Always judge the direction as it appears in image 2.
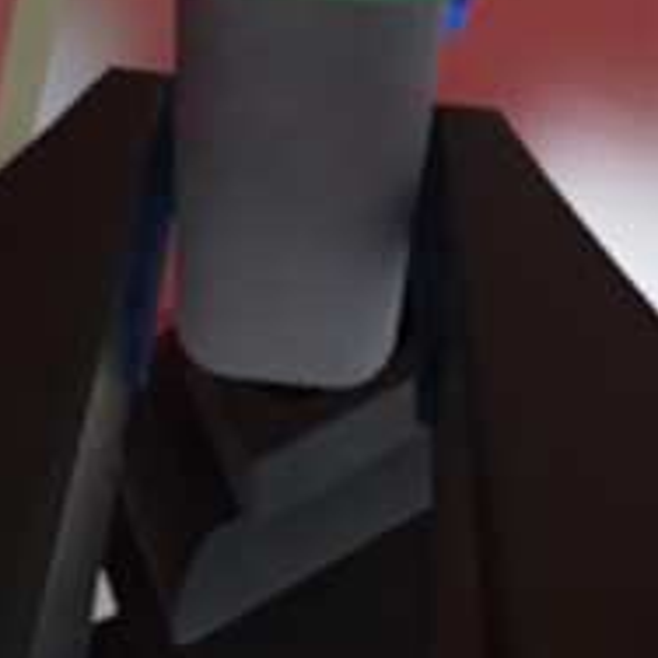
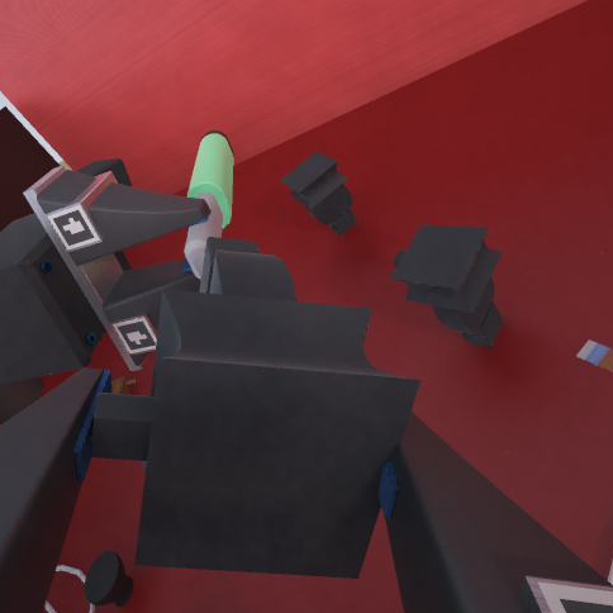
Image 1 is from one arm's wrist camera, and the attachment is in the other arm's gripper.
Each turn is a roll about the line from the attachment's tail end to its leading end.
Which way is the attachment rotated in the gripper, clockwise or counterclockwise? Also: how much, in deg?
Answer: clockwise, 6°
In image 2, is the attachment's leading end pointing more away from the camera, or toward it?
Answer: away
